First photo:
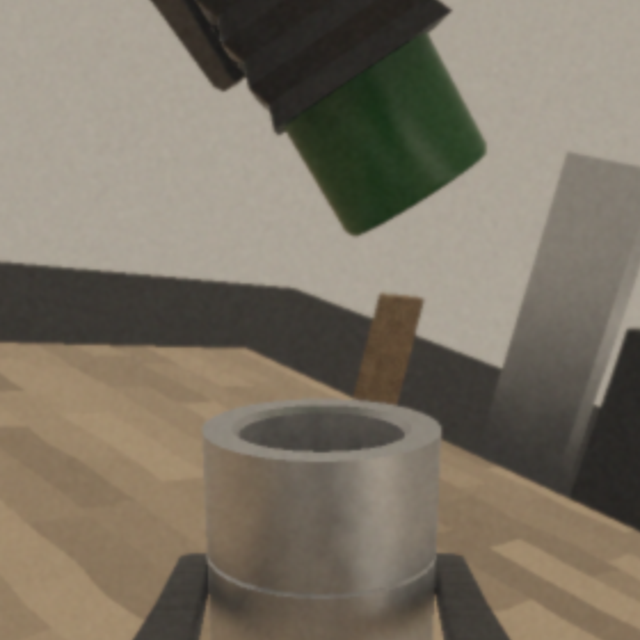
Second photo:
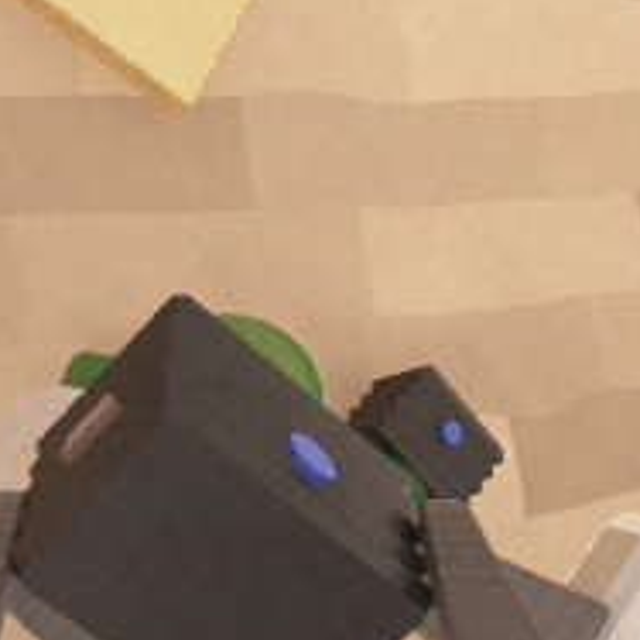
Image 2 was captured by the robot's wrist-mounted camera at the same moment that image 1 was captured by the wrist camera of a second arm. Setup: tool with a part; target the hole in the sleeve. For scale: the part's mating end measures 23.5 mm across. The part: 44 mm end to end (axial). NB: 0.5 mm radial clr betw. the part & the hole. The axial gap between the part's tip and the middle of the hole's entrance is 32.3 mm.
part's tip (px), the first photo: (418, 194)
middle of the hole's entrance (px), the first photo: (321, 426)
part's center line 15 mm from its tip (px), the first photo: (365, 100)
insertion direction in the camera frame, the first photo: [0.00, 0.95, 0.32]
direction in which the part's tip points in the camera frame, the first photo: [0.53, 0.80, 0.29]
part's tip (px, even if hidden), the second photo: (227, 397)
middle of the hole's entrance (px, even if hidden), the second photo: (142, 511)
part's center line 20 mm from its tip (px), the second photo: (225, 476)
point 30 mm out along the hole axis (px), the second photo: (210, 531)
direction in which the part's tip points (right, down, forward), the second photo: [0.00, -0.46, 0.89]
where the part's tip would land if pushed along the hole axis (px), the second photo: (151, 394)
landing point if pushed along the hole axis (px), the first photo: (411, 411)
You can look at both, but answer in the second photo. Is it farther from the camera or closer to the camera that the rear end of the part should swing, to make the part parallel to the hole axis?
farther
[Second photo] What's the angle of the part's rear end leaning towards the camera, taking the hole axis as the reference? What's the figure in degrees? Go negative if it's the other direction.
15
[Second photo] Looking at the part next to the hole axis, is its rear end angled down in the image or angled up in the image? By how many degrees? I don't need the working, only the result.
28 deg down
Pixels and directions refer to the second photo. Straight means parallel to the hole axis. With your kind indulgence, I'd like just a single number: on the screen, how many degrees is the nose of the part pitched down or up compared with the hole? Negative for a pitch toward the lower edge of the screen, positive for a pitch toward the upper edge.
+28°
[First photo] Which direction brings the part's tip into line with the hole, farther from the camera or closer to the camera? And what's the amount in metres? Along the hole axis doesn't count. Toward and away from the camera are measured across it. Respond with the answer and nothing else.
0.0100 m closer
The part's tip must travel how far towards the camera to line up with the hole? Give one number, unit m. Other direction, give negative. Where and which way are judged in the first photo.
0.0100
